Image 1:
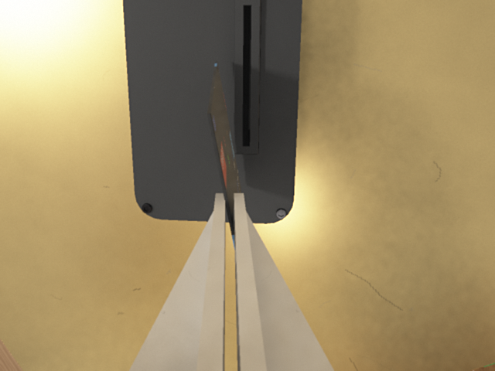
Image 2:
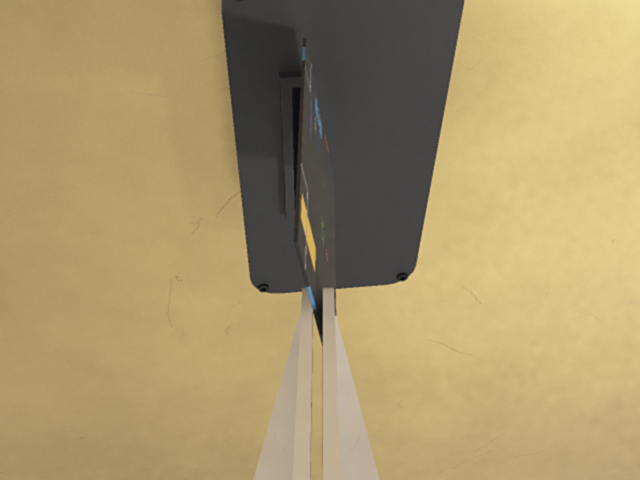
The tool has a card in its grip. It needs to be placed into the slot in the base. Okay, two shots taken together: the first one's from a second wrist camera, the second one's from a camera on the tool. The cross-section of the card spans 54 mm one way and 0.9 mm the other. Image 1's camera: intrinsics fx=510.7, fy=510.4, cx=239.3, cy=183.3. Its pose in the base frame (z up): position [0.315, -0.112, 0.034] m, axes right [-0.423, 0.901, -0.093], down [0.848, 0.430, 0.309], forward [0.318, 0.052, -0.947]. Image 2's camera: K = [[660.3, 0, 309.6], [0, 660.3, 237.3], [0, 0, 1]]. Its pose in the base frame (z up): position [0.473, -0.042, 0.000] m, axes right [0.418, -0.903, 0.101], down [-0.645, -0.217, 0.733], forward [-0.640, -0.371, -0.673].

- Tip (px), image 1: (228,126)
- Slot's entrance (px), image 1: (246,78)
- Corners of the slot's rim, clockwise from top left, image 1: (243,4), (251,4), (249,146), (242,146)
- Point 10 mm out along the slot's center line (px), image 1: (244,81)
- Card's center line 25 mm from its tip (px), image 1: (228,144)
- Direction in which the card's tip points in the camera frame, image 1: [-0.02, -0.37, 0.93]
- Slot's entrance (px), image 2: (298,156)
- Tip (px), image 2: (319,114)
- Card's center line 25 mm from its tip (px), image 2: (319,161)
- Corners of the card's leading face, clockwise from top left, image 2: (304,42), (307,41), (333,175), (330,176)
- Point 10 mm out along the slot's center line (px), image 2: (300,175)
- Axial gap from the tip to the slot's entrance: 3 mm
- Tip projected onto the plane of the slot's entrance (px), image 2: (318,109)
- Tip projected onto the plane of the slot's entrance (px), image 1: (229,125)
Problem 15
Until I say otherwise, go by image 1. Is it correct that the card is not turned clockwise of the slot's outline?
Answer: Yes
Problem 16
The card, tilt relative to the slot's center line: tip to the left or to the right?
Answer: Left
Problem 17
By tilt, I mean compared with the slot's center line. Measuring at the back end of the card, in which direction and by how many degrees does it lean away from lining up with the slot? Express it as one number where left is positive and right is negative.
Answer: -6.6°
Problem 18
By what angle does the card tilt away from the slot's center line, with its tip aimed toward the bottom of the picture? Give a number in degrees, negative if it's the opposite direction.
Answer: -3.5
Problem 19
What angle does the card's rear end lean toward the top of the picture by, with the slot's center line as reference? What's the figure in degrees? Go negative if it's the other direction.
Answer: -3.5
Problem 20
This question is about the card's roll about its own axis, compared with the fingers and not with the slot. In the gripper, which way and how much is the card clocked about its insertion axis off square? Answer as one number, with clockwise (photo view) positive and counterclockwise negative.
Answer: -10.0°
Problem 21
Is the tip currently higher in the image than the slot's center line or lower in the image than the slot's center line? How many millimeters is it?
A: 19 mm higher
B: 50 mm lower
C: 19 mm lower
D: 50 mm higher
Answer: C
